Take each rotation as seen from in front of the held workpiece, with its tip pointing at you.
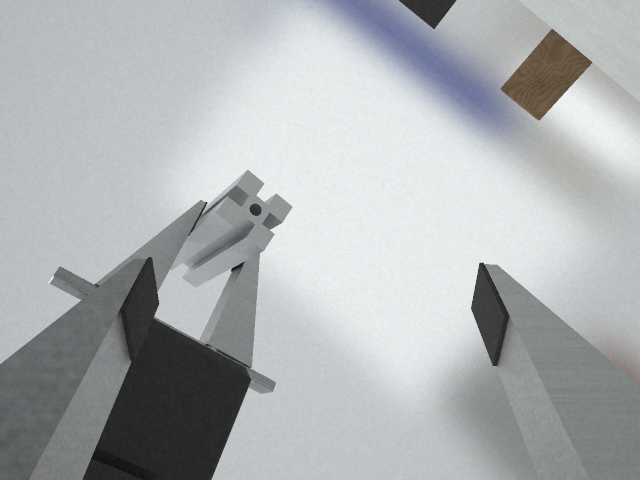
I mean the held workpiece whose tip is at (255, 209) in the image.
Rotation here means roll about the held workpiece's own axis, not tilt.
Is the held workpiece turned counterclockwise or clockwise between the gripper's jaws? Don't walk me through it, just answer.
Clockwise
